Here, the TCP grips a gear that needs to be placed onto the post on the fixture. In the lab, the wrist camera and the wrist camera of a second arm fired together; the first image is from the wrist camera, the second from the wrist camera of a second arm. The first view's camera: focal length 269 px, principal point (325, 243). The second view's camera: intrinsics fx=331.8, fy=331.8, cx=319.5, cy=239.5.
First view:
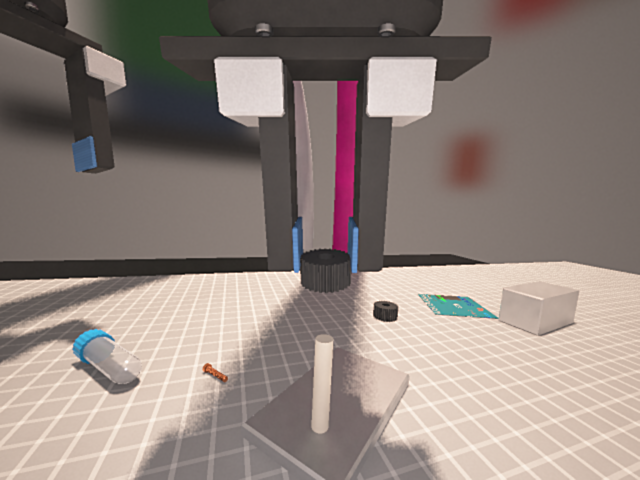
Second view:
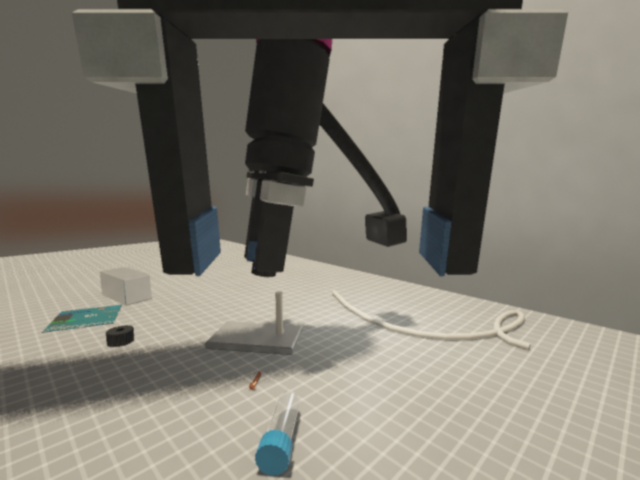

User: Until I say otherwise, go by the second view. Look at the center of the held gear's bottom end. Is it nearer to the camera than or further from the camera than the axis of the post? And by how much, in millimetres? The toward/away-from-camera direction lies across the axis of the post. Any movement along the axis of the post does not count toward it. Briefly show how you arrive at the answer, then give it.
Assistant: The second view: leading end at (263, 274), post at (279, 292)
The first view: leading end at (325, 281), post at (324, 338)
Let g be the gap along the axis, d the offset away from the second view's camera, and s the offset to the right in the second view
s ≈ -12.9 mm
In the second view it looks 15.9 mm out along the axis: 0.95 g + 0.31 d + 0.01 s = 15.9
In the first view it looks -0.7 mm across the axis (right is positive): 0.96 d - 0.28 s = -0.7
Solving: g = 18.3 mm, d = -4.5 mm
So: nearer, 4.5 mm
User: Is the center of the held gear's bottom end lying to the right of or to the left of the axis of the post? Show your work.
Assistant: Leading end at (263, 274), post at (279, 292)
Gap along the axis ≈ 18.2 mm
Pushed straight on, it lands at (263, 294)
Its miss has a component of 15.2 px to the left
Scale that way ≈ 1.17 px/mm
Offset = 15.2 / 1.17 = 13.0 mm
So: left
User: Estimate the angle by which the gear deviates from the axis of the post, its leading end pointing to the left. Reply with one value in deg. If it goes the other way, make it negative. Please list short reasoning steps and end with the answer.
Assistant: Leading end at (263, 274)
10 mm back along its center line: (265, 262)
If it were straight, that would be at (263, 262)
The difference has a component of 1.9 px to the right
At about 1.21 px/mm, that's 1.9 / 1.21 = 1.6 mm
Its tail end leans asin(1.6 / 10) = 9° that way, so its leading end points to the left
So: 9
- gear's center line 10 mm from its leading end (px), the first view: (325, 259)
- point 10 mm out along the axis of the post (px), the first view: (325, 313)
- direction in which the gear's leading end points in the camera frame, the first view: [0.00, 0.96, 0.29]
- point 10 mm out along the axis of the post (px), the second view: (278, 281)
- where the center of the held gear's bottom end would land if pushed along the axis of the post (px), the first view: (323, 322)
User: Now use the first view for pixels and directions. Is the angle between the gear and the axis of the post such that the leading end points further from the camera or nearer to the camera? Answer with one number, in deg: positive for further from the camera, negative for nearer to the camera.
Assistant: 9
